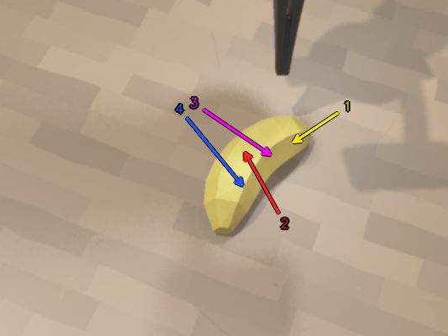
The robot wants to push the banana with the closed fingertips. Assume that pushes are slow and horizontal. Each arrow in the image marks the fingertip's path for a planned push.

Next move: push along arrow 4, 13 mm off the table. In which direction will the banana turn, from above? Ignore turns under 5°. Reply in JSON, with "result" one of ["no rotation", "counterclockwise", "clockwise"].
{"result": "counterclockwise"}
